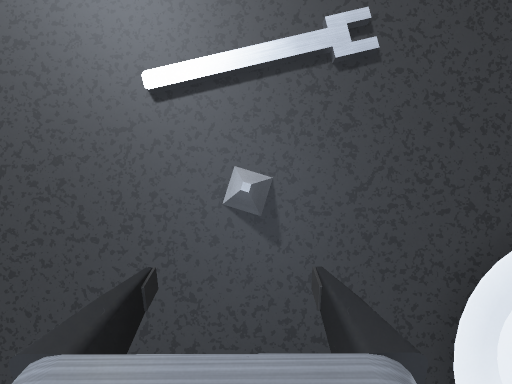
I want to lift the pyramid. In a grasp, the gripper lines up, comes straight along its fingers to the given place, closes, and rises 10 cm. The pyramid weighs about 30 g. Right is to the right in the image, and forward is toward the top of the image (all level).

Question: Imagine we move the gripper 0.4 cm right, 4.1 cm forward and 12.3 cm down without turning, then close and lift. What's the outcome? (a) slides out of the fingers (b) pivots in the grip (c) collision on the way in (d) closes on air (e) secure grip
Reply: e

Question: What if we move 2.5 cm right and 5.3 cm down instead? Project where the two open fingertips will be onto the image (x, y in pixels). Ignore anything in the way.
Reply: [223, 258] and [335, 258]

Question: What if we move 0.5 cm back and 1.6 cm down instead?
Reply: [167, 280] and [305, 280]

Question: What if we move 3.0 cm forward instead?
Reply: [158, 213] and [311, 213]

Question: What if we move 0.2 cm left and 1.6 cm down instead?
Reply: [164, 270] and [302, 270]

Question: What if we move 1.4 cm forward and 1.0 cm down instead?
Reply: [164, 245] and [307, 245]

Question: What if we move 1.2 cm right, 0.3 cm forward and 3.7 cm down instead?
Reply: [198, 258] and [320, 258]

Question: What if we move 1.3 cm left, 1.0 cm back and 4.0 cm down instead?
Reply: [157, 278] and [277, 278]

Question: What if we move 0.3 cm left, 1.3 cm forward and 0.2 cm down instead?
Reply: [153, 250] and [304, 249]
